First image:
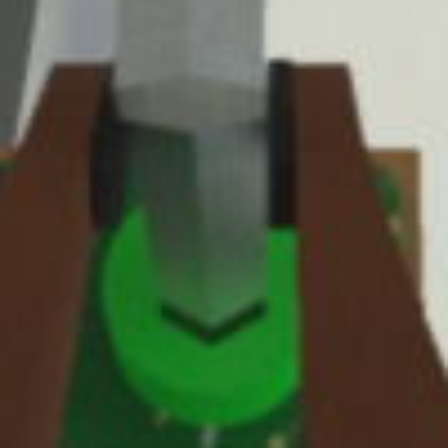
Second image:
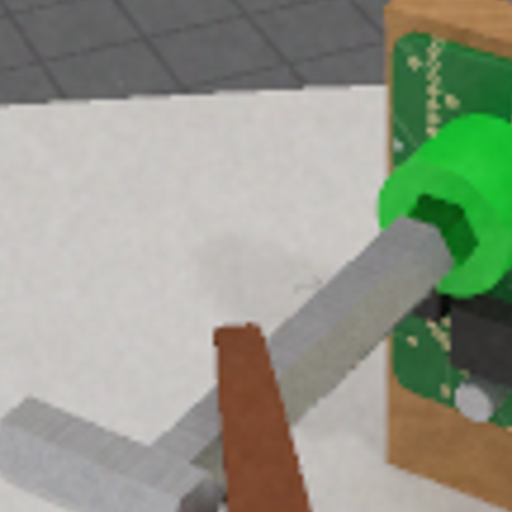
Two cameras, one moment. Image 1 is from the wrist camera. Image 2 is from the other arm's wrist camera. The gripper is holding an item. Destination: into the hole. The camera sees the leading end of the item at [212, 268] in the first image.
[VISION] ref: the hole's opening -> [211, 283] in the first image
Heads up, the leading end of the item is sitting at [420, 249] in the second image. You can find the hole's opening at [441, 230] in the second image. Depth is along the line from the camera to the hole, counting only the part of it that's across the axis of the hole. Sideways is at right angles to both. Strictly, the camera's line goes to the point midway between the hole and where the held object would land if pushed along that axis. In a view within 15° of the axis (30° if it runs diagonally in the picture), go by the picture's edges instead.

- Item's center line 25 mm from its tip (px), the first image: [204, 167]
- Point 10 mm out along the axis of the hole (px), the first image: [208, 249]
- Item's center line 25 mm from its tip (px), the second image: [301, 363]
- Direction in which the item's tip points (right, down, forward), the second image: [0.59, -0.52, 0.62]
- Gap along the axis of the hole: 4.7 mm
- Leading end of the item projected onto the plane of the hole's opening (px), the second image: [441, 229]
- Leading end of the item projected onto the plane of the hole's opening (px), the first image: [213, 284]
